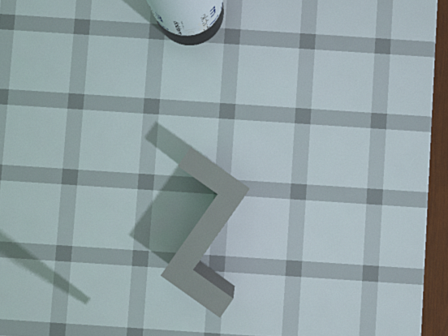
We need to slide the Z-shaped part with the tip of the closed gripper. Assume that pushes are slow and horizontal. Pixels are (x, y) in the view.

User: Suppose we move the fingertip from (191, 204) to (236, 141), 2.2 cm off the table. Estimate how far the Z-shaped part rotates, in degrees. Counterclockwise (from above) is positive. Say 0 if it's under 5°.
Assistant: -13
